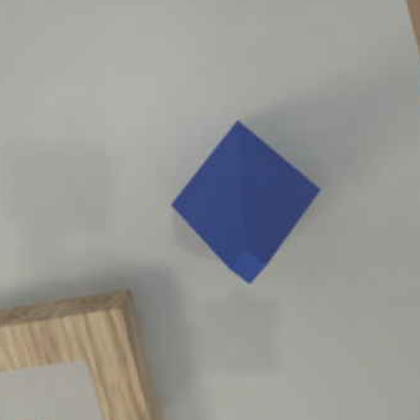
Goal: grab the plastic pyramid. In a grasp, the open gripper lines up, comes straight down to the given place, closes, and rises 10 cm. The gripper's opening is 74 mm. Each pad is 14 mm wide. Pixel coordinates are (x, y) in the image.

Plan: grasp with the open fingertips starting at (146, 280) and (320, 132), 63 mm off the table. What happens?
It's held firmly, and lifts cleanly.
